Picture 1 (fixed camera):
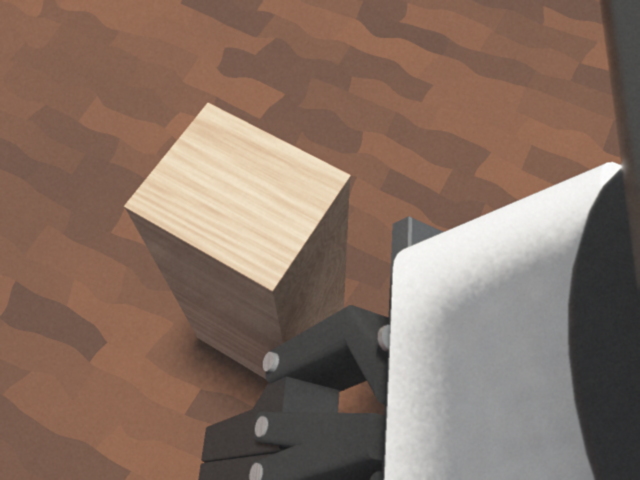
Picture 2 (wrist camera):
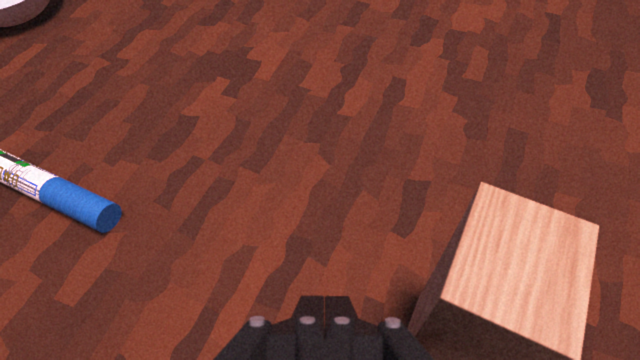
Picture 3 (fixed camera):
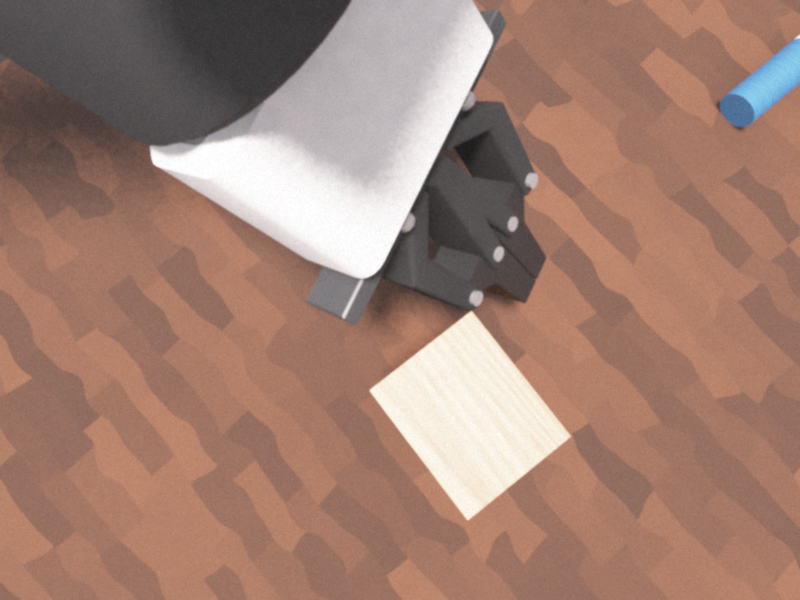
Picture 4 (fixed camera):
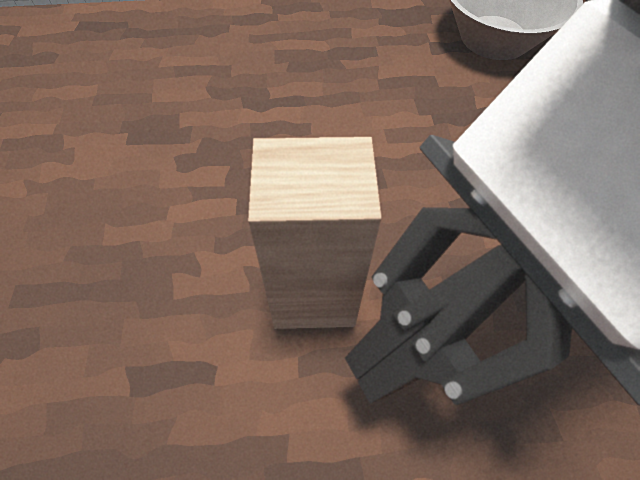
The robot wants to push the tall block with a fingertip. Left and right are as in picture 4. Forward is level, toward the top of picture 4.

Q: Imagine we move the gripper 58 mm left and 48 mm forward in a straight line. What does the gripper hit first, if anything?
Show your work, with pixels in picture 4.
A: Path of the gripper's tip: (370, 375) to (228, 259)
Height above the table: 36 mm to 36 mm
After 4 mm, a finger hits the tall block at (370, 257).
Answer: The tall block
